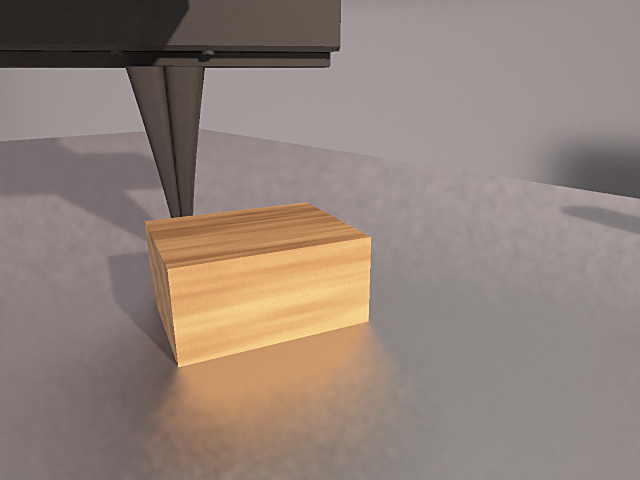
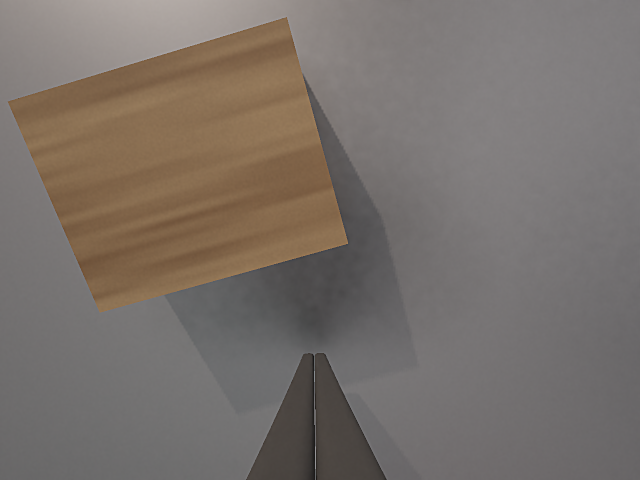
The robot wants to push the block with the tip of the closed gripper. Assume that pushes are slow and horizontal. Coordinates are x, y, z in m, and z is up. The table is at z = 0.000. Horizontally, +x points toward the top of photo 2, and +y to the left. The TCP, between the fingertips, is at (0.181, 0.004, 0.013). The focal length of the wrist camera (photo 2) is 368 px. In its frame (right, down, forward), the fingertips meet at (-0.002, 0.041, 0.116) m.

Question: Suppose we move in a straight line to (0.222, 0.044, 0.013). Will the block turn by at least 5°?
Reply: Yes
